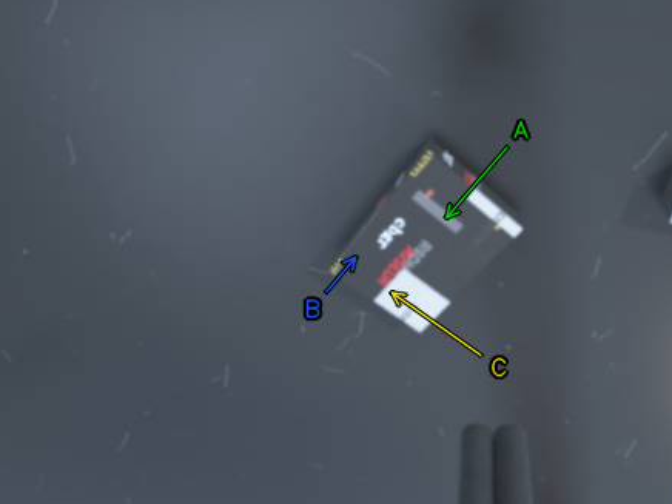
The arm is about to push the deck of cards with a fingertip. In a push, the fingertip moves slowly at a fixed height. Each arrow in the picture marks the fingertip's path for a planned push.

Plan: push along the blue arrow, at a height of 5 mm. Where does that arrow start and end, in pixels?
From (326, 292) to (355, 257)

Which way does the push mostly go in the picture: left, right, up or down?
up

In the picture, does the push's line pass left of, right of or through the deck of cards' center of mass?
Left of it

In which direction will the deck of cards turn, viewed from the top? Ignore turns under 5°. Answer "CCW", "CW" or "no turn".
CW
